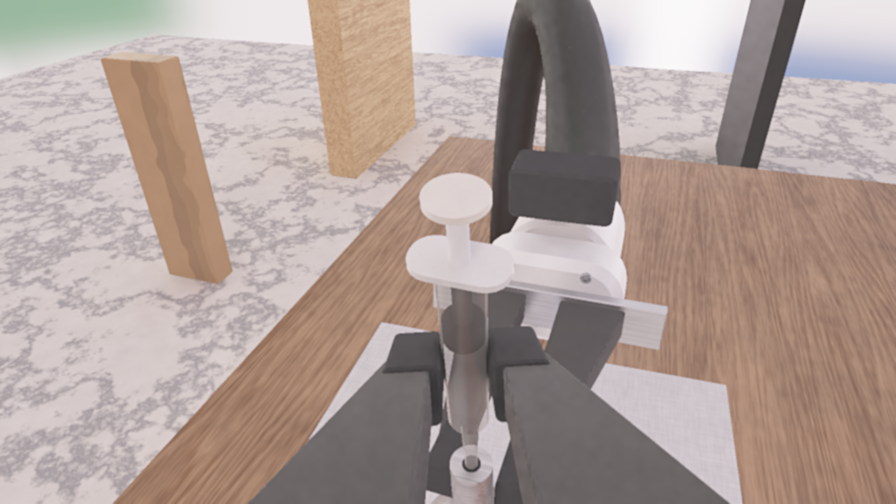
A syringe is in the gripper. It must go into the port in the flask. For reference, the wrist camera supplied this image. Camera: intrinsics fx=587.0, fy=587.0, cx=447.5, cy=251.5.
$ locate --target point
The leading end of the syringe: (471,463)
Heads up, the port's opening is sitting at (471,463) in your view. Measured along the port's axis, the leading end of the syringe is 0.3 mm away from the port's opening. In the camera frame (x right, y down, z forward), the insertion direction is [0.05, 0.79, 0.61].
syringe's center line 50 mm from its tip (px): (464,352)
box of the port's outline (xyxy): [461, 455, 481, 472]
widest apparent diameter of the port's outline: 19 px
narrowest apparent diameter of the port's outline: 17 px
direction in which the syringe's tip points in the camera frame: [0.06, 0.72, 0.69]
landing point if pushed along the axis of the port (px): (471,464)
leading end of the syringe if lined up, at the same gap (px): (471,463)

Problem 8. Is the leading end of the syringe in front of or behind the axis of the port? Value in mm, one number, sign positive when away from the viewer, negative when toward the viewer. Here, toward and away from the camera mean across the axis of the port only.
0

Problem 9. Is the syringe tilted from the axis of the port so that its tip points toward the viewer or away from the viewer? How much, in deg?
away, 6°
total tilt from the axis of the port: 6°
